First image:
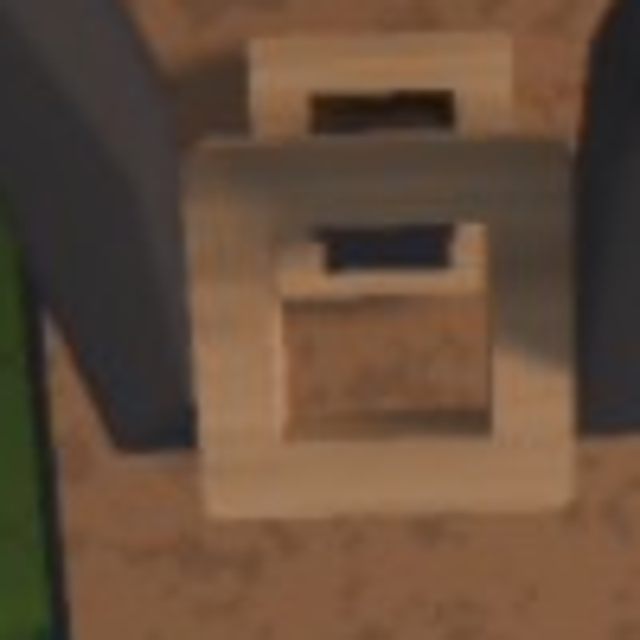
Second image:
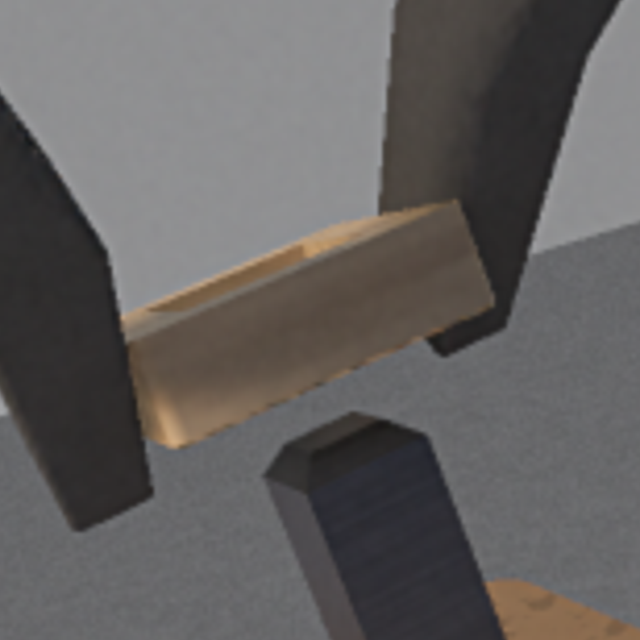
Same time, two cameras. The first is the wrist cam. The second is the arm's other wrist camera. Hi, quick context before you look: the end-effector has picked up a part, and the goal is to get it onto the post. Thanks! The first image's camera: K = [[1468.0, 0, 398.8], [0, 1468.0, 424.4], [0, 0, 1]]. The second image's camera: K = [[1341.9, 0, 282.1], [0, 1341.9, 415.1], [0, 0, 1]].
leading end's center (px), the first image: (383, 311)
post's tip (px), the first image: (386, 209)
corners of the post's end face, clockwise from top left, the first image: (345, 171), (424, 168), (426, 248), (348, 250)
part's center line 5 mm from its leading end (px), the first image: (382, 328)
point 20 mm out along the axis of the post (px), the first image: (389, 251)
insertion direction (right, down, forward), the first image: [-0.02, -0.25, 0.97]
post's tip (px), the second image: (332, 430)
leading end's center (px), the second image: (286, 369)
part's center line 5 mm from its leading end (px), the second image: (259, 301)
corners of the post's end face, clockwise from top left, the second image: (284, 443), (352, 410), (382, 417), (311, 452)
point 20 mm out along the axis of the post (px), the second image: (214, 137)
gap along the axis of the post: 3.8 mm
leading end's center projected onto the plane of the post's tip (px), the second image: (306, 419)
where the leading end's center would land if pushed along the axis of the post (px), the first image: (382, 301)
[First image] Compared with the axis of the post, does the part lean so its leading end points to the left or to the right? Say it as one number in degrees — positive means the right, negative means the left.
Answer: 1
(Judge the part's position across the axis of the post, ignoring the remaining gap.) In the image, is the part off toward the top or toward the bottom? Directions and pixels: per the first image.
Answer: Bottom
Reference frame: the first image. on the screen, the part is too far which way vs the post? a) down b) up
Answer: a
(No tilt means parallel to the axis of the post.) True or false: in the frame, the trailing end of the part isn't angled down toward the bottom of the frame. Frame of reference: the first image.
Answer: False
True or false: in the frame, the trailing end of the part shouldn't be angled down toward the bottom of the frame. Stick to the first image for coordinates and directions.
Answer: True
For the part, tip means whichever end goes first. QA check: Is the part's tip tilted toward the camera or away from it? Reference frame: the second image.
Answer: The tip is tilted 2° toward the camera.
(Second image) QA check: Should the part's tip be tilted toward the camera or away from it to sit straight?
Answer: The tip should be tilted 2° away from the camera.
